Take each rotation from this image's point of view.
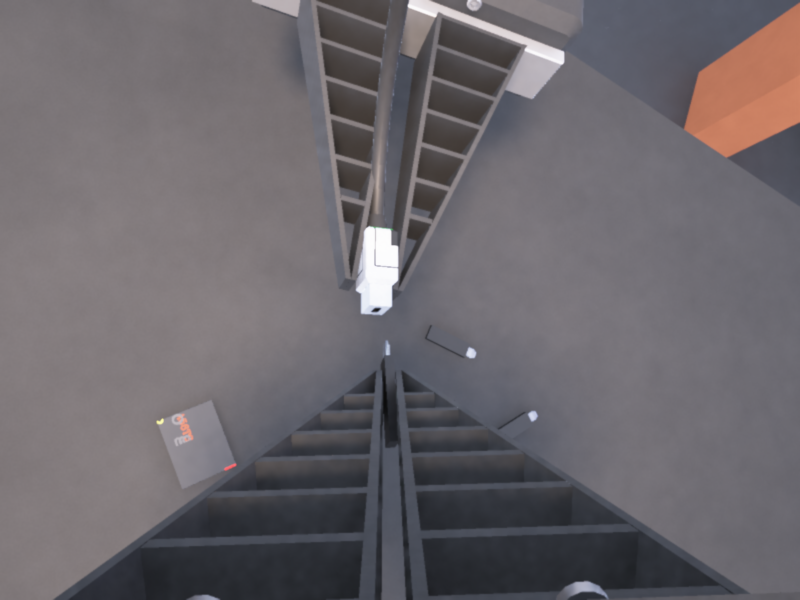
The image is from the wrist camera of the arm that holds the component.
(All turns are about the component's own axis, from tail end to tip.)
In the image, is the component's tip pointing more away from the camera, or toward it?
Away
